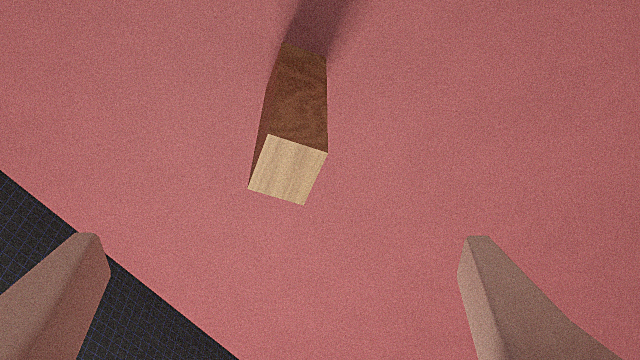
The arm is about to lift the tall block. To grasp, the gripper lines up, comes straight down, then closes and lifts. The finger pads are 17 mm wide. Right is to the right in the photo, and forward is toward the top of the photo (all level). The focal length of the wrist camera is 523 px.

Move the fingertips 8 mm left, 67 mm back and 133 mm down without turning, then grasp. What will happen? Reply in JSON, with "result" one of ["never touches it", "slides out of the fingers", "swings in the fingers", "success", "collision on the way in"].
{"result": "success"}

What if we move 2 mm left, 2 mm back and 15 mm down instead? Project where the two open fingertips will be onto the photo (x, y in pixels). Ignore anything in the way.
(117, 224) and (443, 227)

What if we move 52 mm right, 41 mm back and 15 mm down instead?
(298, 308) and (582, 310)

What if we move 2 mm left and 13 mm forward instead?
(85, 218) and (460, 221)

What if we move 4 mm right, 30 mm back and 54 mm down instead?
(180, 210) and (430, 212)
